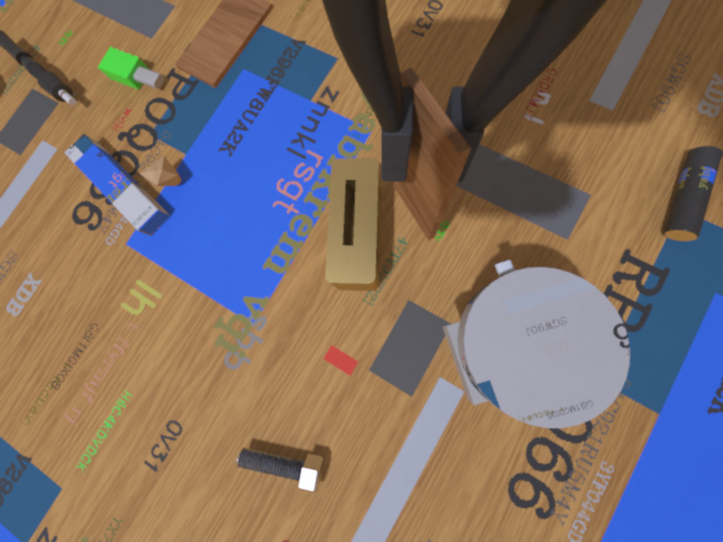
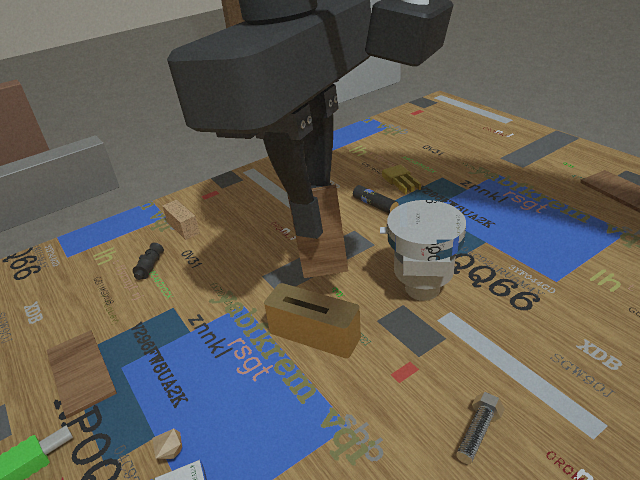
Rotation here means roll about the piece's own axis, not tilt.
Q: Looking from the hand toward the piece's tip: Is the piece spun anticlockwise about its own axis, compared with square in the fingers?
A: Yes
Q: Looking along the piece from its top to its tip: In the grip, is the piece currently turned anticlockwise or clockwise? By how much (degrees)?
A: Anticlockwise, 30 degrees
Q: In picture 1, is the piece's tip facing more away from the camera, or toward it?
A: Away
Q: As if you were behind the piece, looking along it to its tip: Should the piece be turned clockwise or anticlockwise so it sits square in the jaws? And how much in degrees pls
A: Clockwise, 30 degrees
